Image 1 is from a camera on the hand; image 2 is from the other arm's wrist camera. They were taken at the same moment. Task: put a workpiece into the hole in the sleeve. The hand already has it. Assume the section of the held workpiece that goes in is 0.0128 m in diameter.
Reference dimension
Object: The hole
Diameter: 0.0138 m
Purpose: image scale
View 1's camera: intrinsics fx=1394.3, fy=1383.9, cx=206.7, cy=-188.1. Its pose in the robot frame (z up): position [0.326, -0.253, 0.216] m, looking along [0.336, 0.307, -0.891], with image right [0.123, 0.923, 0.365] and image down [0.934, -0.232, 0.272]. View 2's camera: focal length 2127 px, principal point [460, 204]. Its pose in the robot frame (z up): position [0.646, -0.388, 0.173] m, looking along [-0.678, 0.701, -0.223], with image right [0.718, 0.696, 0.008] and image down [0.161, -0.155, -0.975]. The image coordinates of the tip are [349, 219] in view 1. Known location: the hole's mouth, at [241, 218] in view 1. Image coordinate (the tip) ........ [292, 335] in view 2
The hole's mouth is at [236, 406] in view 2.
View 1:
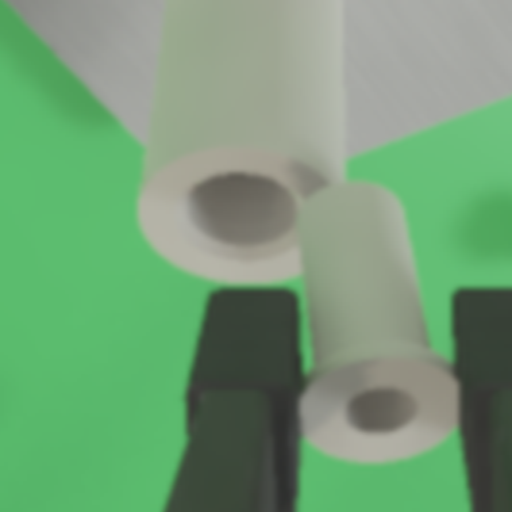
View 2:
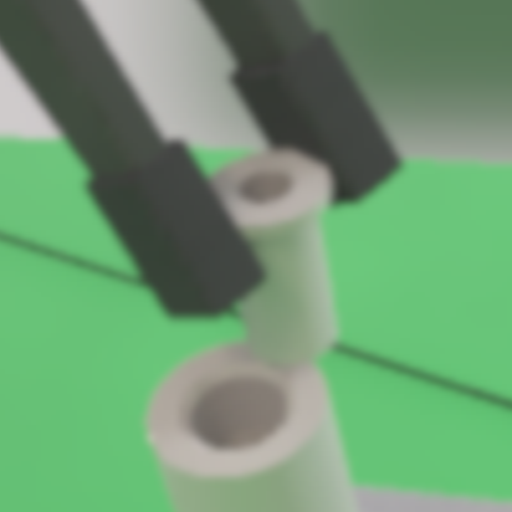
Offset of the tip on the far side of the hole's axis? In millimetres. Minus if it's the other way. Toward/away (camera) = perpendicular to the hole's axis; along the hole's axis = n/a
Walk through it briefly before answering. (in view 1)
View 1: tip at [349, 219], hole at [241, 218]
View 2: tip at [292, 335], hole at [236, 406]
Let g be the gap along the axis, d the offset away from view 1's camera, and s the offset to the right in view 1
s ≈ 12.9 mm
In view 1 it looks -0.6 mm out along the axis: 0.77 g + 0.63 d - 0.03 s = -0.6
In view 2 it looks 7.2 mm out along the axis: 0.7 g - 0.63 d + 0.33 s = 7.2
Solving: g = 1.9 mm, d = -2.6 mm
=> -2.6

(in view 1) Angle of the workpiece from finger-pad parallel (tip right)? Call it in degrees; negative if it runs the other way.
-6

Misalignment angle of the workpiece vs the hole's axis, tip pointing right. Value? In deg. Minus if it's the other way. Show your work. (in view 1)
Tip at [349, 219]
20 mm back along its center line: [373, 363]
If it were straight, that would be at [353, 369]
The difference has a component of 19.5 px right
At about 9.44 px/mm, that's 19.5 / 9.44 = 2.1 mm
Its tail end leans asin(2.1 / 20) = 6° that way, so its tip points left
=> -6

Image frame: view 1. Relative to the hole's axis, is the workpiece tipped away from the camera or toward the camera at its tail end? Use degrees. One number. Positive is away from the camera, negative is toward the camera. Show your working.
Tip at [349, 219]
20 mm back along its center line: [373, 363]
If it were straight, that would be at [353, 369]
The difference has a component of 6.0 px toward the camera
At about 5.6 px/mm, that's 6.0 / 5.6 = 1.1 mm
Its tail end leans asin(1.1 / 20) = 3° that way, so its tip points away from the camera
=> -3
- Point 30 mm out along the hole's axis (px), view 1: [228, 449]
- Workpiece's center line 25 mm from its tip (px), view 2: [266, 191]
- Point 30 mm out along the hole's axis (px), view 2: [190, 249]
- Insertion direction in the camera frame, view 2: [0.13, 0.73, 0.67]
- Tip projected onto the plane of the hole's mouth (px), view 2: [294, 344]
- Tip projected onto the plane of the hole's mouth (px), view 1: [349, 207]

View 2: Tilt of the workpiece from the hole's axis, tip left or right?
Left

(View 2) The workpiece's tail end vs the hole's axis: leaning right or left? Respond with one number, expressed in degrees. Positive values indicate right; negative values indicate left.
+4

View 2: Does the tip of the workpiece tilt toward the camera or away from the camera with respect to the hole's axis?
Toward

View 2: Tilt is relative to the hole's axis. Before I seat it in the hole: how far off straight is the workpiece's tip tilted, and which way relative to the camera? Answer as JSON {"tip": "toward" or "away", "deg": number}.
{"tip": "toward", "deg": 6}
